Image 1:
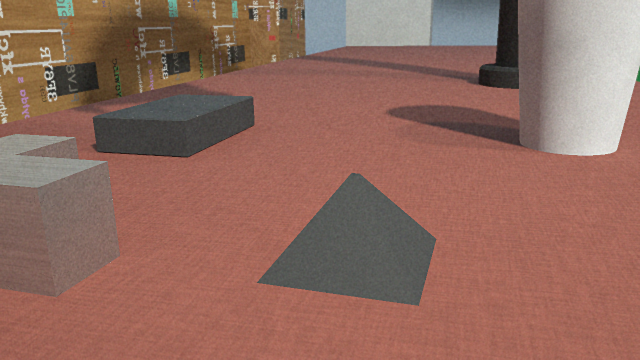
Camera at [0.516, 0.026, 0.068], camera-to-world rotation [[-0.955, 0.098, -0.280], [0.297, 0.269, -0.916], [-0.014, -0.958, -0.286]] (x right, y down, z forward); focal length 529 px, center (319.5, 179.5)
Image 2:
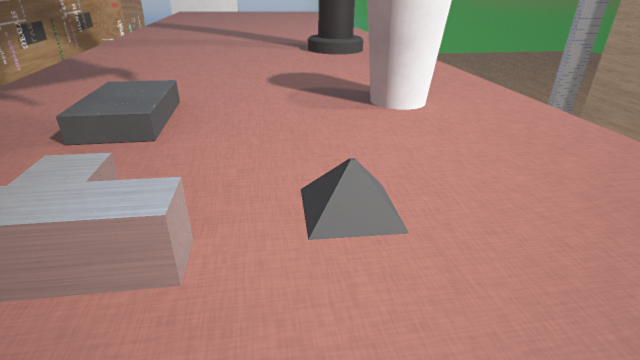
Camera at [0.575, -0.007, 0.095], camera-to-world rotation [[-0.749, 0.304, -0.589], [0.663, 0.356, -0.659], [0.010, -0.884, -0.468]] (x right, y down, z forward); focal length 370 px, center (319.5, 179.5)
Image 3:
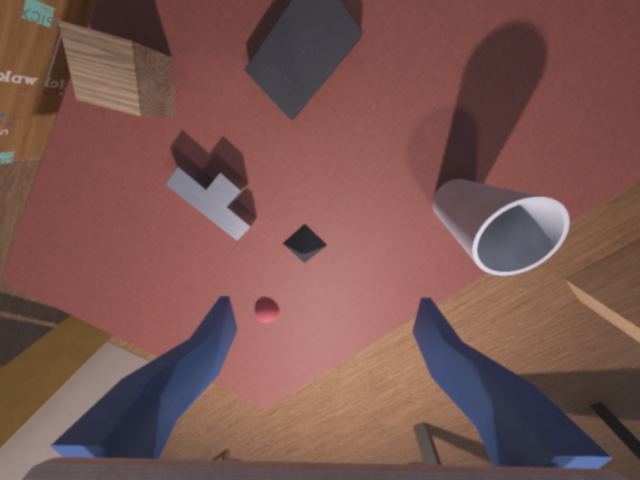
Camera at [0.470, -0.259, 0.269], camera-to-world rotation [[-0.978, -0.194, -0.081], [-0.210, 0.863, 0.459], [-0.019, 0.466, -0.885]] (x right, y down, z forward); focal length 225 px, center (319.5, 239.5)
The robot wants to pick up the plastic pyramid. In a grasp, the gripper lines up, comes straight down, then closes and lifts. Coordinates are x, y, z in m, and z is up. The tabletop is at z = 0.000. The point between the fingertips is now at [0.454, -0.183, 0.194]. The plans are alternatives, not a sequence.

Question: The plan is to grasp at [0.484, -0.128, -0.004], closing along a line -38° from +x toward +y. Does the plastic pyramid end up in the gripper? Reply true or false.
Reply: false

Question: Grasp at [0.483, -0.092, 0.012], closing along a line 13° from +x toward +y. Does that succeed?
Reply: No.
